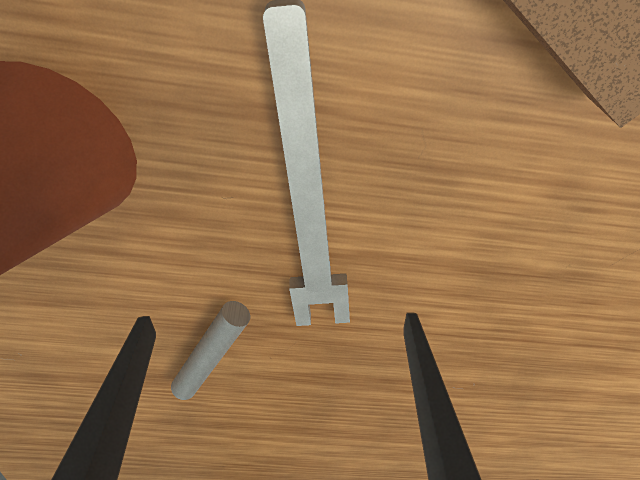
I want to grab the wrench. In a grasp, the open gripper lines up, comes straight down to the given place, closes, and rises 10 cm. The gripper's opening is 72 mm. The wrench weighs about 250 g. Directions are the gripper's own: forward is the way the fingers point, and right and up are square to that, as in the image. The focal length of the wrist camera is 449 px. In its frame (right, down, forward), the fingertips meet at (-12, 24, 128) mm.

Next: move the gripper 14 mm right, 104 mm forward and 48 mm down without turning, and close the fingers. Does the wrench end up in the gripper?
Yes.
